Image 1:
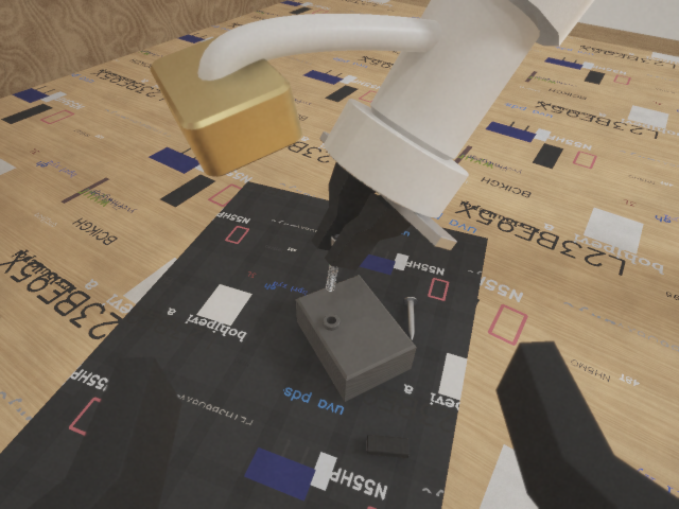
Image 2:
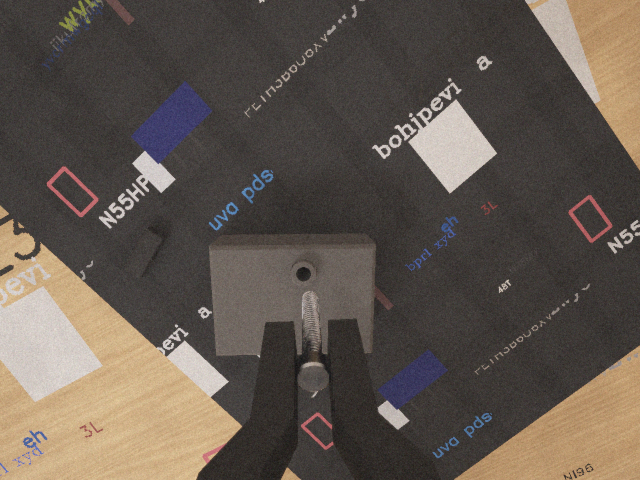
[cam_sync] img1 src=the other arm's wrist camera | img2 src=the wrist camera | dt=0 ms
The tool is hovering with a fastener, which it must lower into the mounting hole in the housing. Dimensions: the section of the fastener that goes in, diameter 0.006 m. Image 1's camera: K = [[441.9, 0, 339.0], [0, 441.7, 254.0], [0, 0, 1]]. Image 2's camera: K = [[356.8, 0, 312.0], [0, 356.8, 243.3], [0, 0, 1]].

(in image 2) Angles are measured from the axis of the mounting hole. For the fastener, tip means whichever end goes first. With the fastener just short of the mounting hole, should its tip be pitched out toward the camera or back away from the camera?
Back away from the camera

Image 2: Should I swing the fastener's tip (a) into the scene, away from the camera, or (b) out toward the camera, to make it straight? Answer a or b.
a

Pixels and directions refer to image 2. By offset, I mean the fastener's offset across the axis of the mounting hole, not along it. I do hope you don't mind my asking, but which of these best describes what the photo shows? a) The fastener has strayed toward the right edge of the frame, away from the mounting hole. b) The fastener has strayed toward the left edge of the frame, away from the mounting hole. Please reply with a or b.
a
